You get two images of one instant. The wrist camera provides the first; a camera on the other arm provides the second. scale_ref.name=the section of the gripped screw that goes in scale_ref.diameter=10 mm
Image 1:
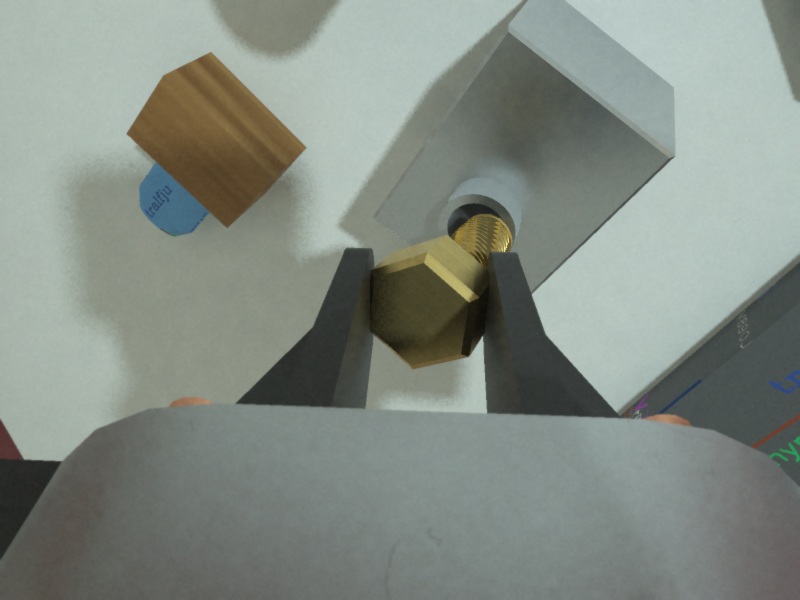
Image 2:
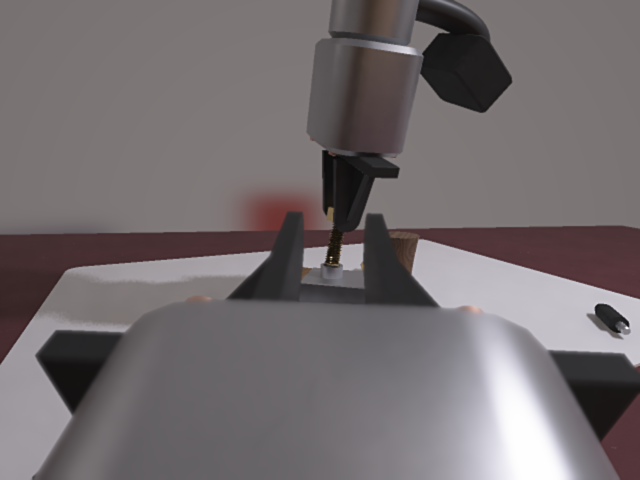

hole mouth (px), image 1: [476, 230]
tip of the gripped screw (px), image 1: [486, 239]
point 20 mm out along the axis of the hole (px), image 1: [448, 288]
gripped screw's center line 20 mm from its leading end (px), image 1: [453, 276]
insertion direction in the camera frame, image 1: [0.31, -0.55, 0.78]
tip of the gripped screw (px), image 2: [331, 264]
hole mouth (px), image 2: [331, 265]
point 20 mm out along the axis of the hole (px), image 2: [332, 234]
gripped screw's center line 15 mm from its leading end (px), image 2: [335, 241]
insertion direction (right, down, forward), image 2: [-0.02, 0.98, 0.20]
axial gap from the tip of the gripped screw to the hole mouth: 0.11 cm
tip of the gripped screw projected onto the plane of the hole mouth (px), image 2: [331, 266]
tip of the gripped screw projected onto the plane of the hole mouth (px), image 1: [487, 236]

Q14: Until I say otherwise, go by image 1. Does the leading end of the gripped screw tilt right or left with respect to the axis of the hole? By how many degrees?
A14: 7° right

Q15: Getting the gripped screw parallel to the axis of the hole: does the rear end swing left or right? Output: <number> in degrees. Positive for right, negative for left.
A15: 7

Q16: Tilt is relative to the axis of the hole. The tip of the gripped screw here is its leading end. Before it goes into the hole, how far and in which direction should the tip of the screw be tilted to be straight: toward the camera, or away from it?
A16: 10° toward the camera
